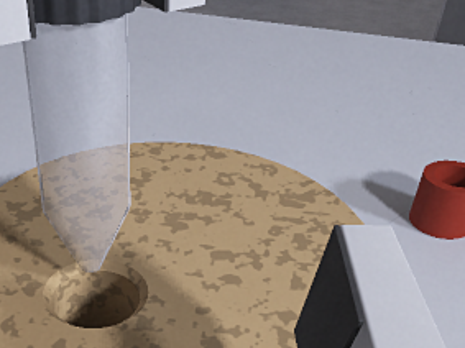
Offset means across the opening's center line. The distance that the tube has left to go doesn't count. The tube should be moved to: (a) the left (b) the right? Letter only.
b

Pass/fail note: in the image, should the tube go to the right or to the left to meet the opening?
To the right

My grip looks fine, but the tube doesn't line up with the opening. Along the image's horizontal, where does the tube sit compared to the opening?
To the left of it.
